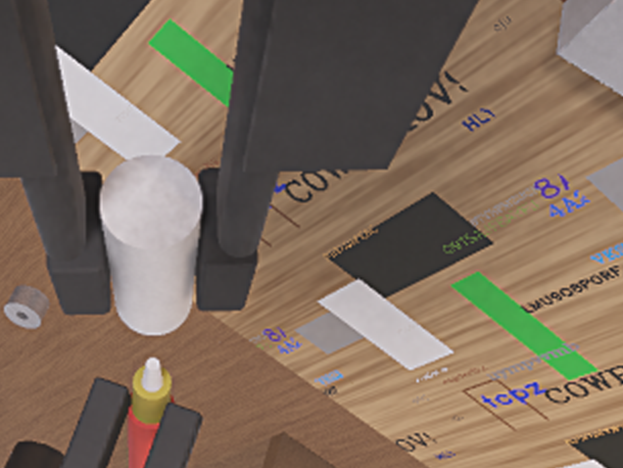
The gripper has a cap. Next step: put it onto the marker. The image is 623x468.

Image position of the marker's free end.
(152, 364)
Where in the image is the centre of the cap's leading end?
(153, 298)
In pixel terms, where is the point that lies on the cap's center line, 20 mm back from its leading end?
(152, 262)
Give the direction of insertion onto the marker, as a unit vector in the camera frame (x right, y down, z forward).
[-0.04, 0.41, 0.91]
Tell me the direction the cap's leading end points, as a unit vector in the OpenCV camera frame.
[-0.02, 0.27, 0.96]
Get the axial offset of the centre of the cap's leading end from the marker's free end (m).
0.0275
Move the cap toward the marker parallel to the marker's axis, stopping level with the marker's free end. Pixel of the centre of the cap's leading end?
(151, 355)
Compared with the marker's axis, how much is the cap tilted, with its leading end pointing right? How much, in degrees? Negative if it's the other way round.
1
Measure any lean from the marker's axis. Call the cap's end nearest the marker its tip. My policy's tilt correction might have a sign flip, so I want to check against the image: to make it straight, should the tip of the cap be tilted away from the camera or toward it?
The tip should be tilted toward the camera.
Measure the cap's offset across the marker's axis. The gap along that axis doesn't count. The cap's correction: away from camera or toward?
Toward the camera.
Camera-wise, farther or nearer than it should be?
Farther
